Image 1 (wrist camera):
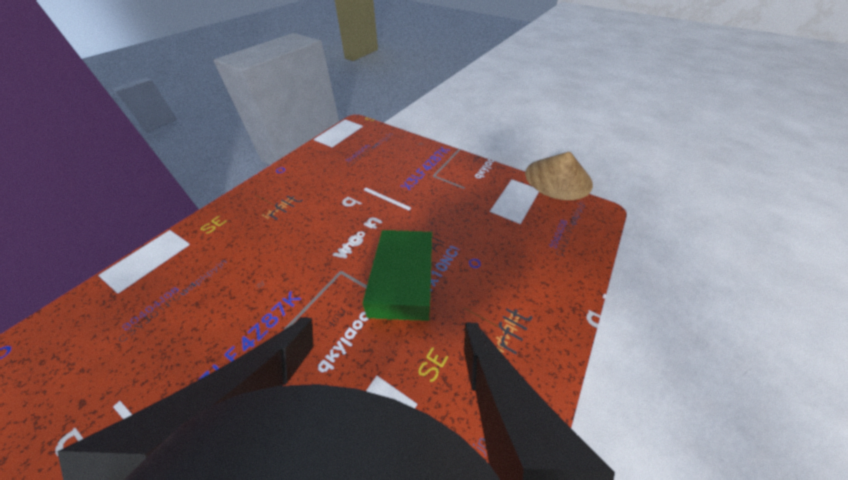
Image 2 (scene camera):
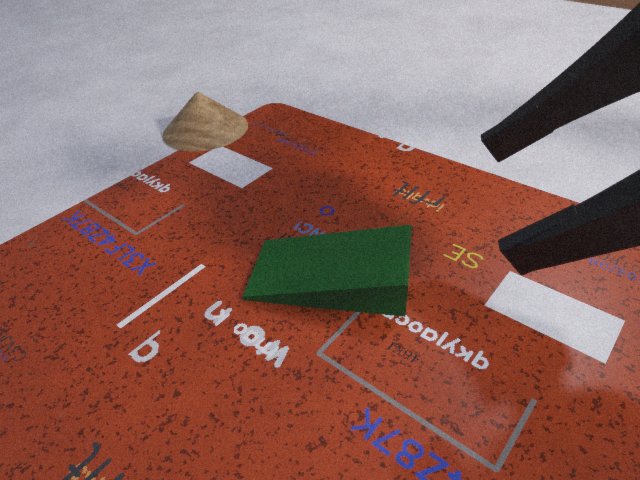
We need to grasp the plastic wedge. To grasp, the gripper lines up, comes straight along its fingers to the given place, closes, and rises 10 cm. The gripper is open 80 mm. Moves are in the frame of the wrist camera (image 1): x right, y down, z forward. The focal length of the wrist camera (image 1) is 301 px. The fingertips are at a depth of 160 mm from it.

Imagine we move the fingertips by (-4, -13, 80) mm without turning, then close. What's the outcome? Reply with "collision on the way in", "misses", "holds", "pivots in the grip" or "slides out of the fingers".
holds

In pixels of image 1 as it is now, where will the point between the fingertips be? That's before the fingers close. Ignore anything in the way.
(395, 286)

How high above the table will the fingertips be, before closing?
11 mm
